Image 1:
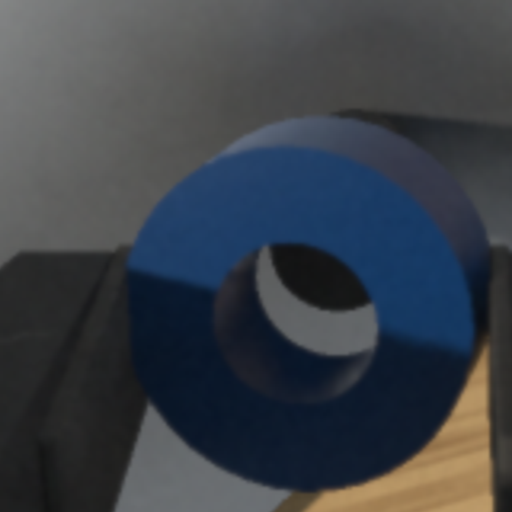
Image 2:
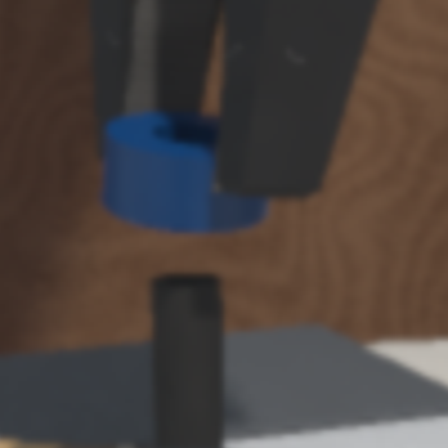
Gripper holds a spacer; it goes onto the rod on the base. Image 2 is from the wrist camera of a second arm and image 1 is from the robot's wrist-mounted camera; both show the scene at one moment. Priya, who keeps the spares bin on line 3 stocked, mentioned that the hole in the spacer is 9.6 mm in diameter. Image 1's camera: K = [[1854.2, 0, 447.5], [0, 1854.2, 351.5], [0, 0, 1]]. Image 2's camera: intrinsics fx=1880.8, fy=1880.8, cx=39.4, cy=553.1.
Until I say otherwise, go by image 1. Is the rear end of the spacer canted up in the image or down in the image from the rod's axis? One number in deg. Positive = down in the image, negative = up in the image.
+1

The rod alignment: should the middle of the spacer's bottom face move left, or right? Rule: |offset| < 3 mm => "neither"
neither

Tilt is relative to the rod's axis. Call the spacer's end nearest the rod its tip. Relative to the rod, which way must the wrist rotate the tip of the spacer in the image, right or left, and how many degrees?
Left, 10 degrees

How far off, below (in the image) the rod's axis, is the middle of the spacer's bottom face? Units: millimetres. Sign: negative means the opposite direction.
0.0

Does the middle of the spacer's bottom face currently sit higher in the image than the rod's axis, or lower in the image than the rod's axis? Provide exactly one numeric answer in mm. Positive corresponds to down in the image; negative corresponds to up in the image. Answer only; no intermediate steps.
0.0
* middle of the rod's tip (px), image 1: (337, 246)
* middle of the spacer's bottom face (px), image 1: (332, 281)
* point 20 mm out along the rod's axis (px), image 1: (318, 333)
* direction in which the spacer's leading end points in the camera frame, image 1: [0.17, -0.30, 0.94]
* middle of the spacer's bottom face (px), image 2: (184, 207)
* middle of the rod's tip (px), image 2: (186, 279)
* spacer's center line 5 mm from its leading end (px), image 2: (188, 168)
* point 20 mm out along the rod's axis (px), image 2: (184, 115)
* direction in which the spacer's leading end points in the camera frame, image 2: [-0.05, 0.88, 0.47]
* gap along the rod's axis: 8.8 mm
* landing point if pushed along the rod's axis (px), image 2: (185, 278)
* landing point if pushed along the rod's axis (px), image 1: (339, 246)

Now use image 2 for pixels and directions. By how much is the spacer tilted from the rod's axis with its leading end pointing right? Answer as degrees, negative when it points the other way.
-6

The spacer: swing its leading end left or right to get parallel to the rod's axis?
right
